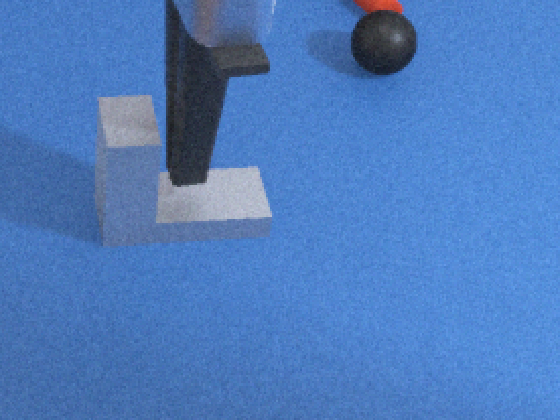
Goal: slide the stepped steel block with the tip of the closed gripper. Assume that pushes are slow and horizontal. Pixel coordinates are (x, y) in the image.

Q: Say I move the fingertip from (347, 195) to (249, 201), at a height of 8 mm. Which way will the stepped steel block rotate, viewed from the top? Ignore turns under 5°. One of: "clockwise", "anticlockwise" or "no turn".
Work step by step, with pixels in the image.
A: In the image, it goes mostly left.
The center of mass is at (153, 182). Projected to the push's height, it's at (151, 206).
The push's line passes through the center of mass.
Pushing left, through the center of mass, slides it with almost no turn.
Answer: no turn
